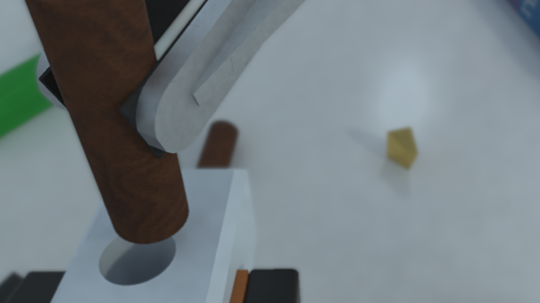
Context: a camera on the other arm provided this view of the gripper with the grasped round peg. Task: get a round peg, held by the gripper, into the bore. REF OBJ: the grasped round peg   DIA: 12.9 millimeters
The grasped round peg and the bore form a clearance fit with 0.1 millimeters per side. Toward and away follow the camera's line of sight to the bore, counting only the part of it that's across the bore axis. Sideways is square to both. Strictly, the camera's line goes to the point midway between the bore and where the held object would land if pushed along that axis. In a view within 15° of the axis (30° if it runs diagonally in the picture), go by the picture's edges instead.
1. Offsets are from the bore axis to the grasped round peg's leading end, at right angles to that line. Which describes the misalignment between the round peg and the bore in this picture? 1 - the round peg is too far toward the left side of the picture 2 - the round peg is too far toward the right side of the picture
2

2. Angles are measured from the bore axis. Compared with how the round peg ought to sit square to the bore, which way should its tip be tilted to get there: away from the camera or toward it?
Toward it

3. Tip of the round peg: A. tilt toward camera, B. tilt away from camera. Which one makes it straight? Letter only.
A

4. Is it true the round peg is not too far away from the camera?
No
